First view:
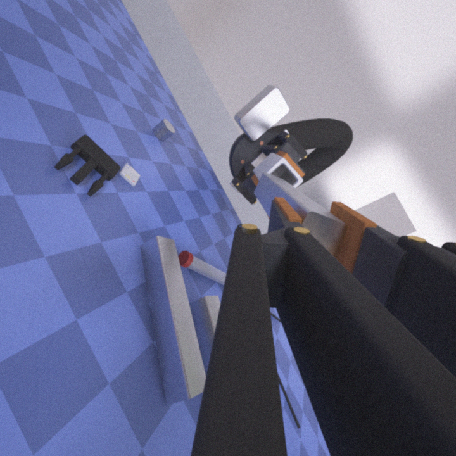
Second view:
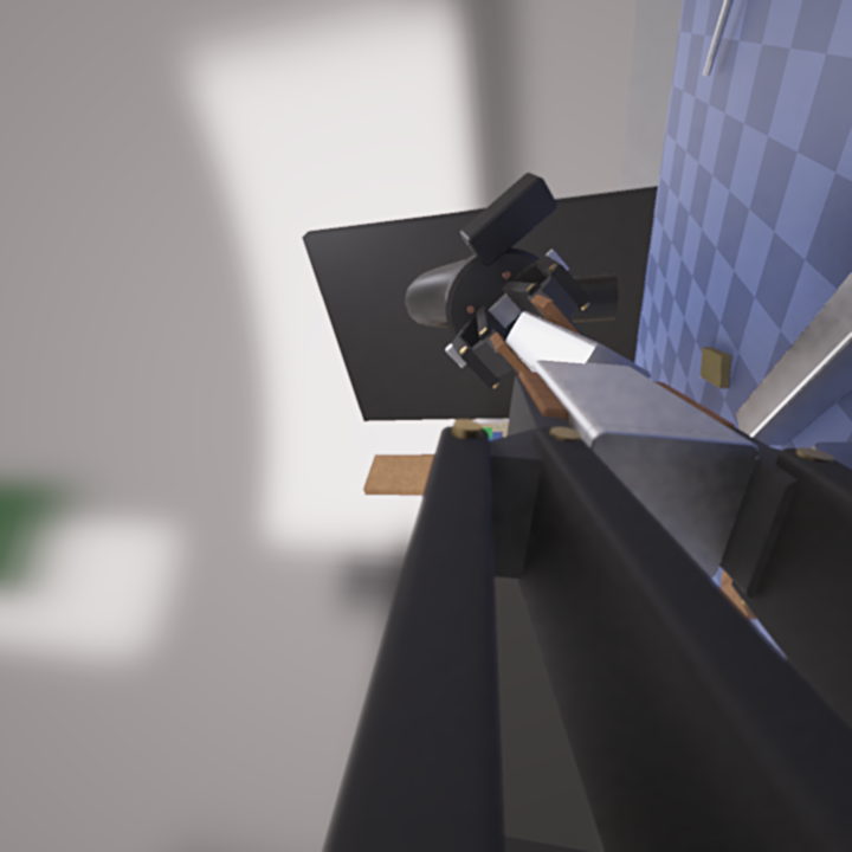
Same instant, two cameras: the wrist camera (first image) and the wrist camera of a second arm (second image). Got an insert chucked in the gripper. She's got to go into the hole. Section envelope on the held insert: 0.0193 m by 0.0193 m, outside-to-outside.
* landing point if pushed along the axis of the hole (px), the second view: (616, 395)
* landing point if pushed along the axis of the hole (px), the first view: (267, 185)
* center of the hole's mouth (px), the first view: (281, 180)
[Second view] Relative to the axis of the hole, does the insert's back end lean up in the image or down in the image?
down
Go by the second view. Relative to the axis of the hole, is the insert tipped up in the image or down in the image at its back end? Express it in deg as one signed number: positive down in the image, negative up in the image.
2
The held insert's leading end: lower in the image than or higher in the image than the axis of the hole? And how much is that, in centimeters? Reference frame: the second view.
higher, 0.41 cm
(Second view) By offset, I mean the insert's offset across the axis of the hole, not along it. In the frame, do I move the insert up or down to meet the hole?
down
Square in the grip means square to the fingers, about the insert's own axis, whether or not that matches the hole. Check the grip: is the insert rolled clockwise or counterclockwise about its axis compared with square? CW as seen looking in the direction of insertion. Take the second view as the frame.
clockwise
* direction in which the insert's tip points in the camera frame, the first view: [-0.05, -0.35, 0.94]
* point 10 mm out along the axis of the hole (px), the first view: (283, 182)
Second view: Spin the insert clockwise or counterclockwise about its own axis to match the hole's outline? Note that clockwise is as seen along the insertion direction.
clockwise
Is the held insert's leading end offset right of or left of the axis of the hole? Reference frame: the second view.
right
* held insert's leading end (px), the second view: (606, 387)
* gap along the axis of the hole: 0.84 cm
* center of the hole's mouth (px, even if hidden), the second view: (574, 409)
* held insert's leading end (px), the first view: (269, 187)
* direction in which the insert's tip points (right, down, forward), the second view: [0.00, 0.31, -0.95]
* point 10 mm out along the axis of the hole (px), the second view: (565, 398)
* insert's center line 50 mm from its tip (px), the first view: (285, 204)
